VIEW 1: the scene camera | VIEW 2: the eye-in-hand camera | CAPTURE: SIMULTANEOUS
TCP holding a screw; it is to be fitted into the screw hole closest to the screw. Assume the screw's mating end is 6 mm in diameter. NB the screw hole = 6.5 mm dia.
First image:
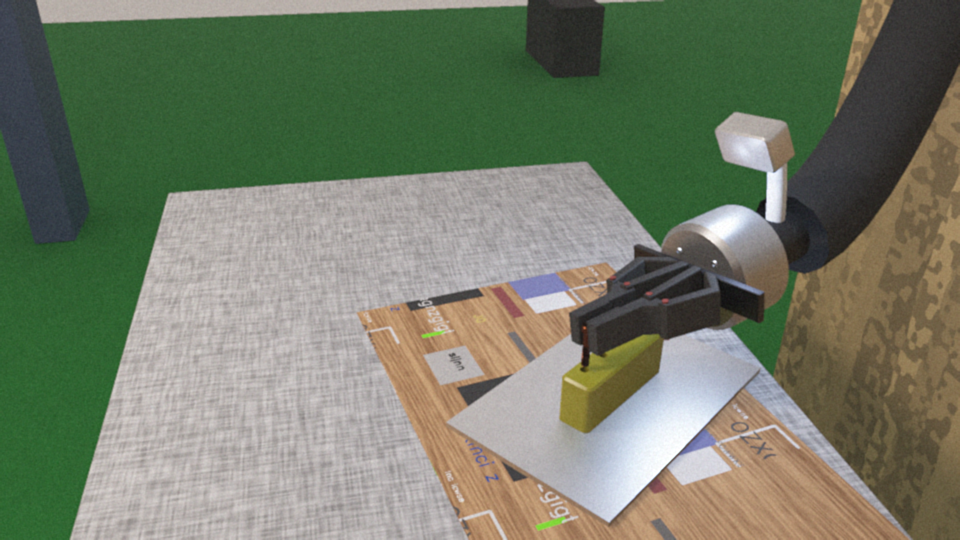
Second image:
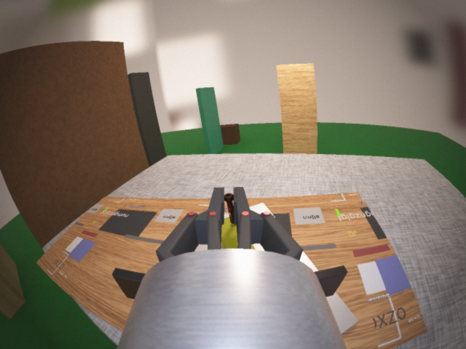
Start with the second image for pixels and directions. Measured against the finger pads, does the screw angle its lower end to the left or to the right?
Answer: Right
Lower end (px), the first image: [584, 364]
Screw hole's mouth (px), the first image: [584, 369]
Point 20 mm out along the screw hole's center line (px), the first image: [586, 346]
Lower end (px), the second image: [233, 222]
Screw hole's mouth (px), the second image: [233, 224]
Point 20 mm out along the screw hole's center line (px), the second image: [230, 209]
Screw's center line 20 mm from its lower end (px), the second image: [230, 206]
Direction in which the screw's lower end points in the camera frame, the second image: [0.14, 0.89, 0.43]
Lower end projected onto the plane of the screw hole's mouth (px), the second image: [233, 224]
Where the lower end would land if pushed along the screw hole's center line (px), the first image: [584, 369]
